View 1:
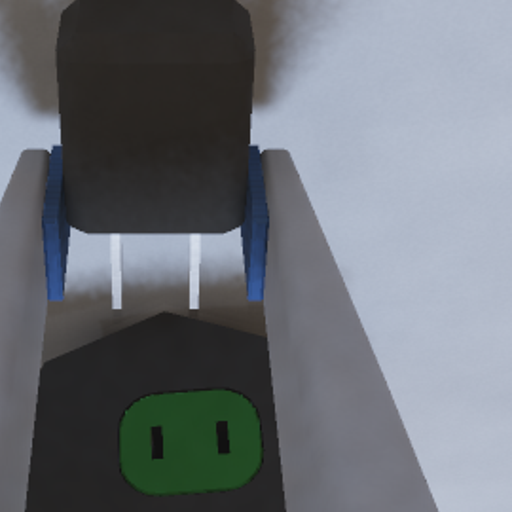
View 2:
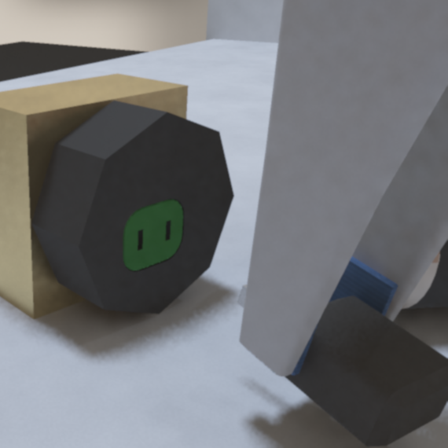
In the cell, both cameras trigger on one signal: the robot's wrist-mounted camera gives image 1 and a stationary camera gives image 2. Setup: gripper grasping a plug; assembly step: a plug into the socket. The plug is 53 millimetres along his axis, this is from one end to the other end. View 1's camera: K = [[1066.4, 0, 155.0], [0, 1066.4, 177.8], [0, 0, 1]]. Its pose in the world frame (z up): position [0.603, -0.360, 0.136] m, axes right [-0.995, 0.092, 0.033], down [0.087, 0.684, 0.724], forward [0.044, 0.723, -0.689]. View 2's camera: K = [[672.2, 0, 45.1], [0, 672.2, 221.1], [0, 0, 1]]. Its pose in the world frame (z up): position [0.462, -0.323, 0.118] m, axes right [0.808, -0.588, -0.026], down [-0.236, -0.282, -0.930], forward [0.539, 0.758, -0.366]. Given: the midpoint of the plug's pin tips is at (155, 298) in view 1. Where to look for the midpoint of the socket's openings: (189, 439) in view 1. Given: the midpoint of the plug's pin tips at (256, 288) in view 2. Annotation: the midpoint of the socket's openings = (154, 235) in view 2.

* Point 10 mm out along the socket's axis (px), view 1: (186, 412)
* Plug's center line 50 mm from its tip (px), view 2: (410, 403)
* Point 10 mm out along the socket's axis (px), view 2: (176, 244)
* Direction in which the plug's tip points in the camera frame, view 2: [-0.50, -0.48, 0.72]
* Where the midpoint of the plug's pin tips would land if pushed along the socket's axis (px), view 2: (160, 246)
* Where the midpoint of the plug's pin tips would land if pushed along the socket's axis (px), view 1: (173, 419)
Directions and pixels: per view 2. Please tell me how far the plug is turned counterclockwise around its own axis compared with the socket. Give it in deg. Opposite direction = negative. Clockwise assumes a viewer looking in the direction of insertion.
-1
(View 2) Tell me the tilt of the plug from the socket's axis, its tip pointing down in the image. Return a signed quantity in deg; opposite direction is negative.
-12
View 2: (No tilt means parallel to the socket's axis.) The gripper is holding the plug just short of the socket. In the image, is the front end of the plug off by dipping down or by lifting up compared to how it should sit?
up
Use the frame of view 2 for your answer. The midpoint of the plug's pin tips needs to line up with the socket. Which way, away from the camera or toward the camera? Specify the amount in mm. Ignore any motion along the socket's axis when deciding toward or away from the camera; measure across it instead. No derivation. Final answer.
Toward, 4.9 mm
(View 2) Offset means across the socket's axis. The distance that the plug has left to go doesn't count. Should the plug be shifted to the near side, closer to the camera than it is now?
Yes
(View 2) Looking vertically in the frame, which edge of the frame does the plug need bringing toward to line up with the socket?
The top edge
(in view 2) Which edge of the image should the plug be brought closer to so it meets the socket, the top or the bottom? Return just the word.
top
